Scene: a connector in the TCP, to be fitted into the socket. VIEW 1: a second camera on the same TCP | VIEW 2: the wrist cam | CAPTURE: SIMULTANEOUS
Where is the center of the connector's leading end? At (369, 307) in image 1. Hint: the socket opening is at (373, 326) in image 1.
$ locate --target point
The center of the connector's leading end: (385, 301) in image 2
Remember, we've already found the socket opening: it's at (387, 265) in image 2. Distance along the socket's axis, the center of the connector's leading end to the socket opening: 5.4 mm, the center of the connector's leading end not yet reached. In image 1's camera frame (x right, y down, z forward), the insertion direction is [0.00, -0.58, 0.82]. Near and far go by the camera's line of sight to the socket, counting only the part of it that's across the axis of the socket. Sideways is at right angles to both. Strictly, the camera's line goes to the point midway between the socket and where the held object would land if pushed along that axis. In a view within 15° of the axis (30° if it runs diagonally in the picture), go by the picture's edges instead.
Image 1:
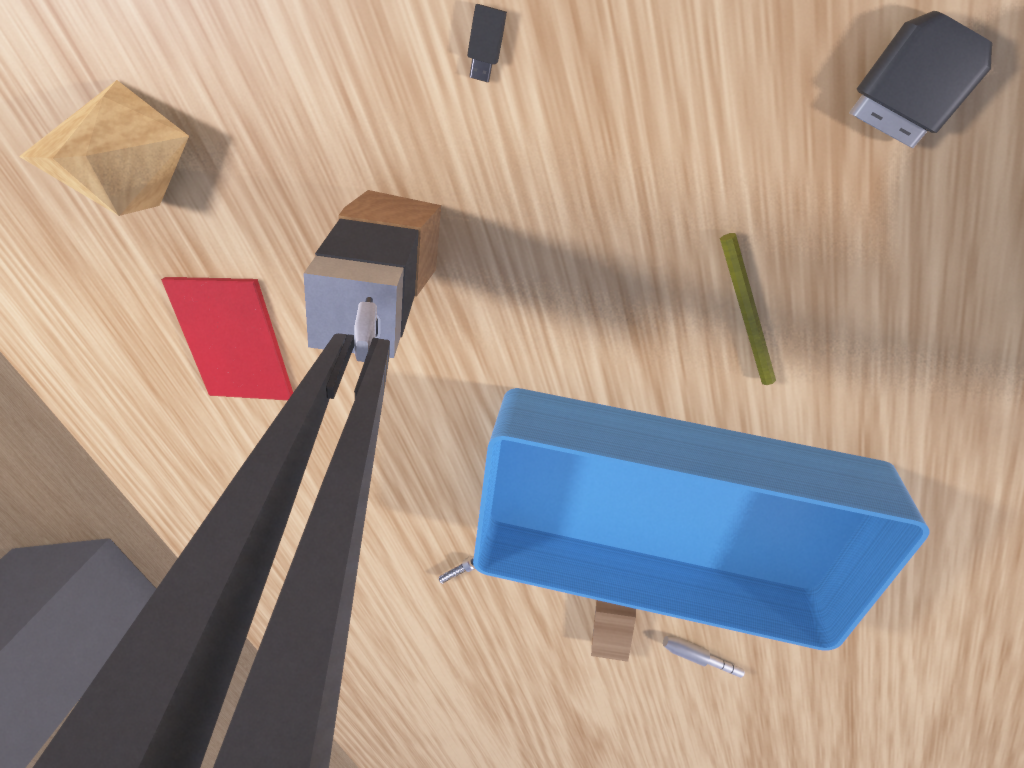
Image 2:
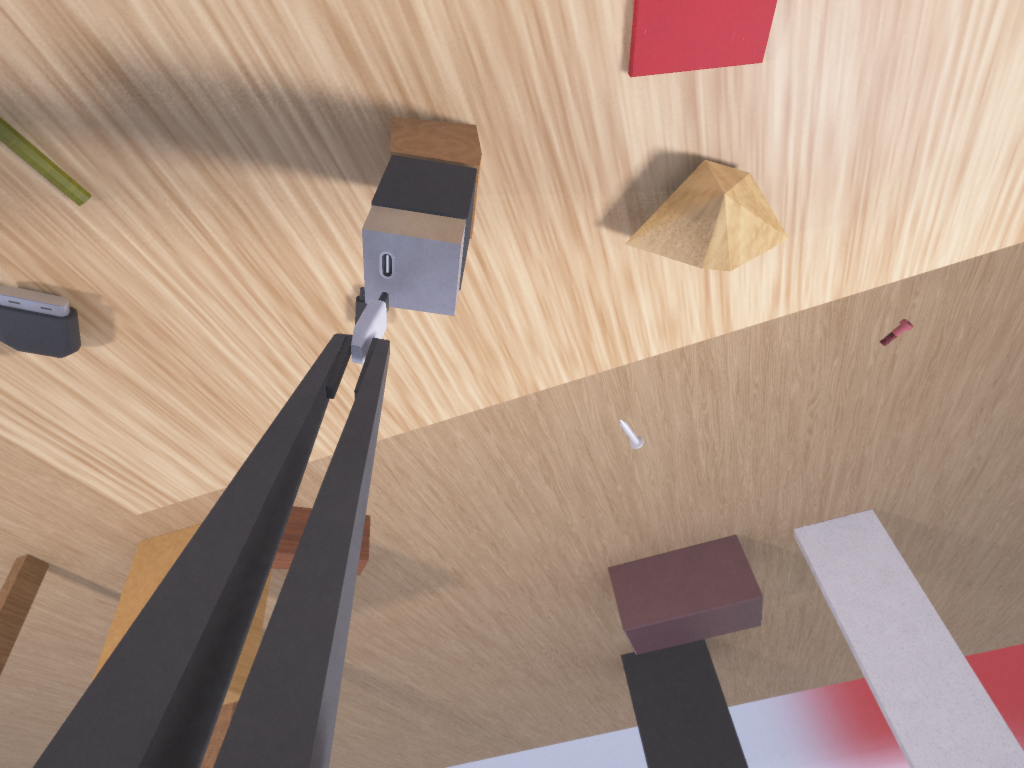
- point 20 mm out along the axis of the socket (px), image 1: (361, 357)
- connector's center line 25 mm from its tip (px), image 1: (362, 347)
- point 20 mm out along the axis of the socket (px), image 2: (374, 302)
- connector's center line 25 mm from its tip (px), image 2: (359, 349)
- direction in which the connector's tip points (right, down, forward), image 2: [0.16, -0.69, 0.70]
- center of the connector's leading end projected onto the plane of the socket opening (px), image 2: (388, 291)
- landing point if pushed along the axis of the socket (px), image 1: (372, 300)

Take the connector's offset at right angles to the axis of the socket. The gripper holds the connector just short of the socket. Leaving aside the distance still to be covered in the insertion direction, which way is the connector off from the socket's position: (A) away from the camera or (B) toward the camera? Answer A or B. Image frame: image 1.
B

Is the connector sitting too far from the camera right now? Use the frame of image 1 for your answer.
No

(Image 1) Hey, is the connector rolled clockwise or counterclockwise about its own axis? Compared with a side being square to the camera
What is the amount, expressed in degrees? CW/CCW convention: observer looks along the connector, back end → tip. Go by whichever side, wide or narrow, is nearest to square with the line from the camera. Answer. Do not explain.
counterclockwise, 8 degrees

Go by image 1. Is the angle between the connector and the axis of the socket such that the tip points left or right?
left

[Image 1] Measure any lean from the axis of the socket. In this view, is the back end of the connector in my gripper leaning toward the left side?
No

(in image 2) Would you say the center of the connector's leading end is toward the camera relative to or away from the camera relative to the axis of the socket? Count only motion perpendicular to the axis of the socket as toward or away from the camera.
away

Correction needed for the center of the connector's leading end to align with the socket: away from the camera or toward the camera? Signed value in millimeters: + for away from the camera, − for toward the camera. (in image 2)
-10.2
